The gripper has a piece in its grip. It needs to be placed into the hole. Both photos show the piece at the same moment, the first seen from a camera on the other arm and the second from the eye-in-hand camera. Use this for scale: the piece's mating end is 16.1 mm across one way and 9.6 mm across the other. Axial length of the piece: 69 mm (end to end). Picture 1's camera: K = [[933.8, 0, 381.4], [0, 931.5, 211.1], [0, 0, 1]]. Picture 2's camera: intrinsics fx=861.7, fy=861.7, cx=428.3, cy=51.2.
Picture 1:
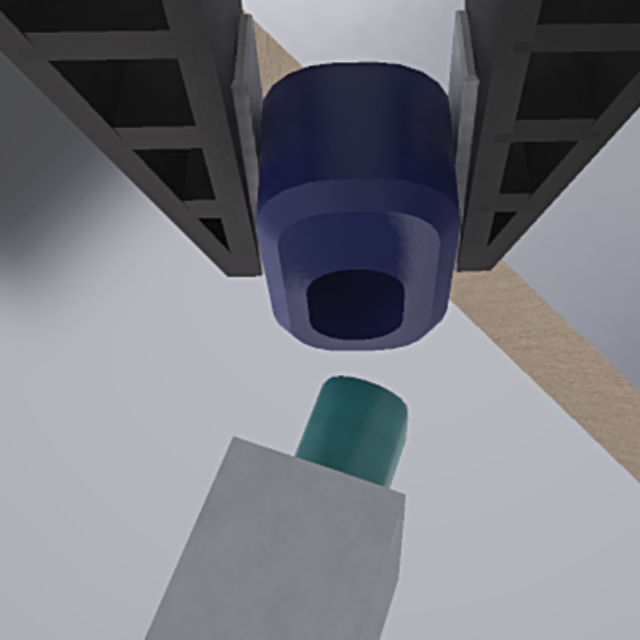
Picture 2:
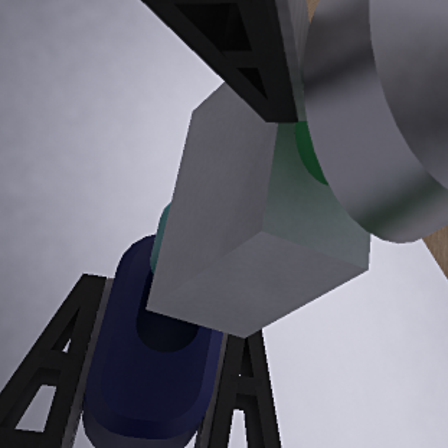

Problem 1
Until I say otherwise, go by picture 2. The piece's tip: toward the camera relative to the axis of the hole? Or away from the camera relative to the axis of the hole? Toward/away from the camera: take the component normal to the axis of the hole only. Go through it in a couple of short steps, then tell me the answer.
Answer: Picture 2: tip at [180, 245], hole at [172, 302]
Picture 1: tip at [367, 407], hole at [356, 307]
Let g be the gap along the axis, d the offset away from picture 2's camera, and s the offset to the right in picture 2
s ≈ -1.3 mm
In picture 2 it looks 9.0 mm out along the axis: 0.38 g + 0.93 d + 0.01 s = 9.0
In picture 1 it looks 10.8 mm out along the axis: 0.89 g + 0.45 d - 0.02 s = 10.8
Solving: g = 9.1 mm, d = 6.0 mm
Answer: away

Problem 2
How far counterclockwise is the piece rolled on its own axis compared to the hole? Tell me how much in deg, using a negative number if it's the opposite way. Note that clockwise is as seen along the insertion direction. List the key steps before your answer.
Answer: Across its tip, its midline runs from [155, 237] to [205, 254]
Matched to the hole, that would run from [155, 237] to [205, 254]
So it's rolled about 0°
Answer: 0

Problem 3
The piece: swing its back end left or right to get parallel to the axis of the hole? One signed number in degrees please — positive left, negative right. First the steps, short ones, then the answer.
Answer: Tip at [180, 245]
50 mm back along its center line: [359, 113]
If it were straight, that would be at [229, 69]
The difference has a component of 138.6 px right
At about 7.96 px/mm, that's 138.6 / 7.96 = 17.4 mm
Its back end leans asin(17.4 / 50) = 20° that way, so its tip points left
Answer: 20
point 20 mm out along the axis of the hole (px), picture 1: [359, 494]
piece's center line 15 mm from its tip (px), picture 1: [317, 544]
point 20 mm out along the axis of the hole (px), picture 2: [187, 252]
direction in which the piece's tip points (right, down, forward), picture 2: [-0.64, 0.48, 0.60]
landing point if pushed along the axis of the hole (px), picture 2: [174, 268]
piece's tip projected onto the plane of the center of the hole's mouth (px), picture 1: [365, 331]

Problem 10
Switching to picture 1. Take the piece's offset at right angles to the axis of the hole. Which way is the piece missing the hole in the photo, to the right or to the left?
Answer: It's missing it to the right.

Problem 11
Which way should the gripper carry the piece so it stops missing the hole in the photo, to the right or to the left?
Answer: It should carry it to the left.
